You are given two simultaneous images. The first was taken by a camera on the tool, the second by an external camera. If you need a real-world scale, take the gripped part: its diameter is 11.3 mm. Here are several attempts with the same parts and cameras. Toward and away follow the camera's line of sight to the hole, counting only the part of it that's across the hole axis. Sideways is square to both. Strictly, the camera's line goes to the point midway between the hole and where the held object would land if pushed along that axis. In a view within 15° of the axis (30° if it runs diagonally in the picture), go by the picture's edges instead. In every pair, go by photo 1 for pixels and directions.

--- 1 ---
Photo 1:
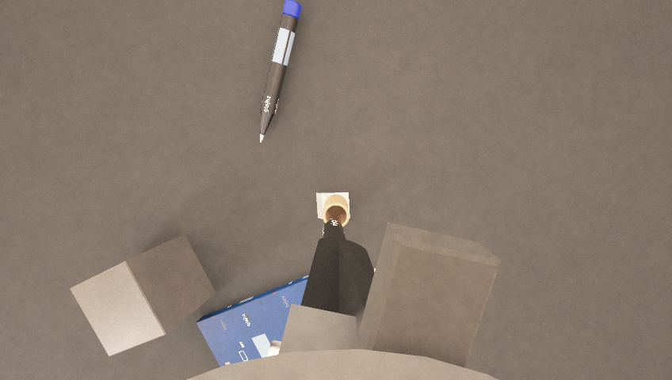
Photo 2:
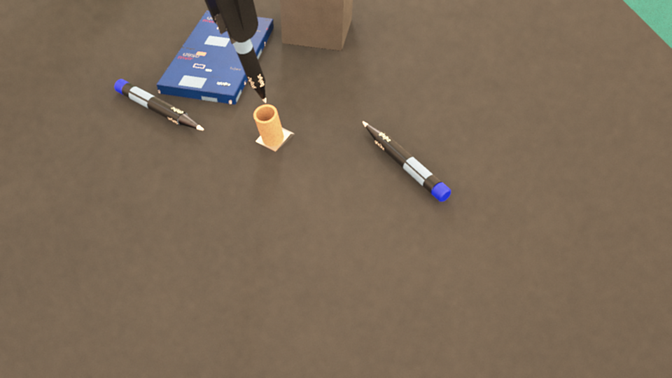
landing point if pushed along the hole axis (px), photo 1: [331, 214]

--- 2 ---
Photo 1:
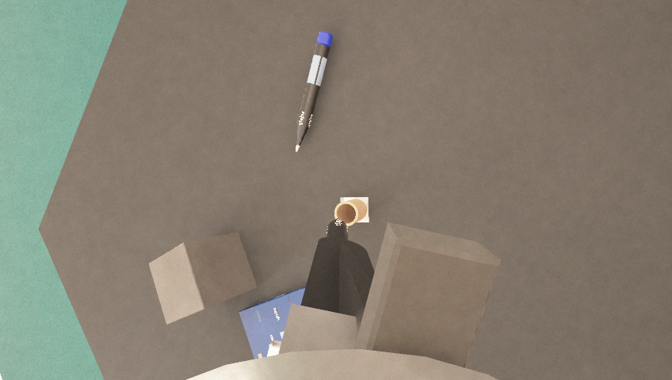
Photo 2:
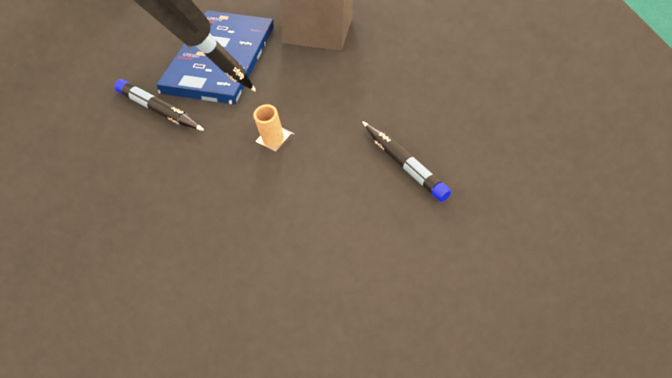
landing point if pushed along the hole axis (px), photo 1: [348, 214]

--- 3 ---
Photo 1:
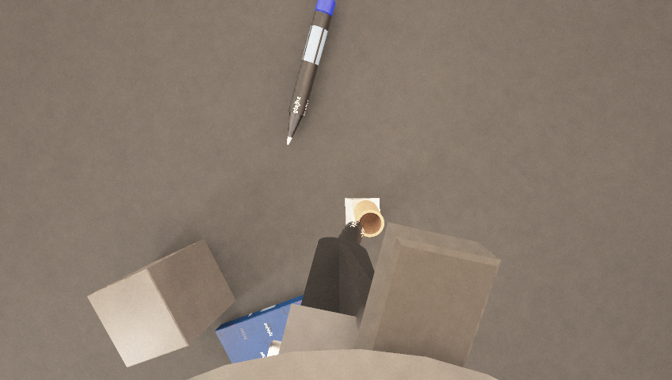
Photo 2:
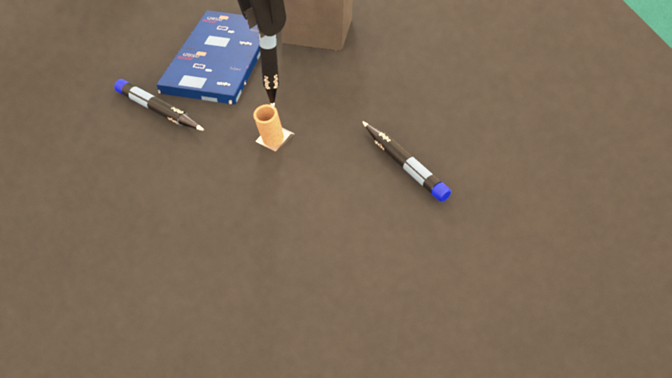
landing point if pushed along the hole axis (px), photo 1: [358, 221]

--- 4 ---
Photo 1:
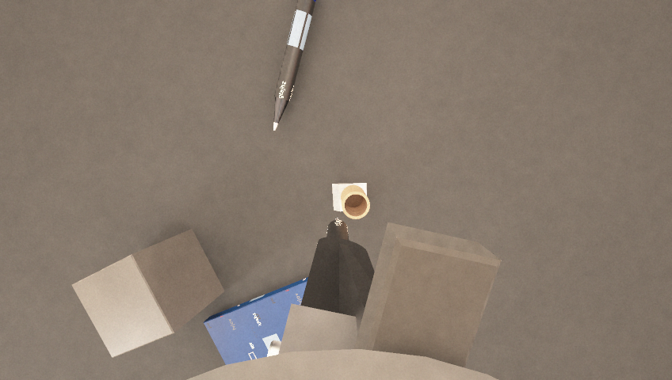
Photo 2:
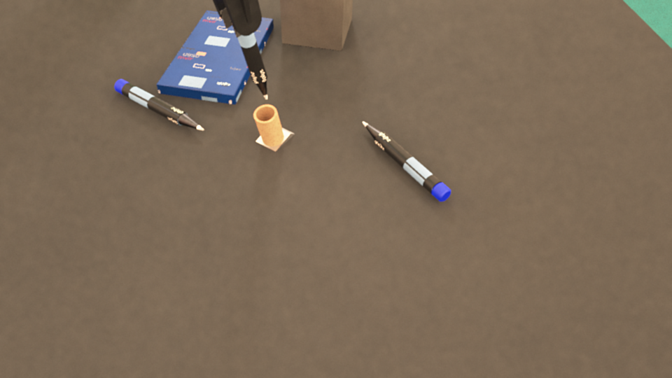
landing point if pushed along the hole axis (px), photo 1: [337, 218]
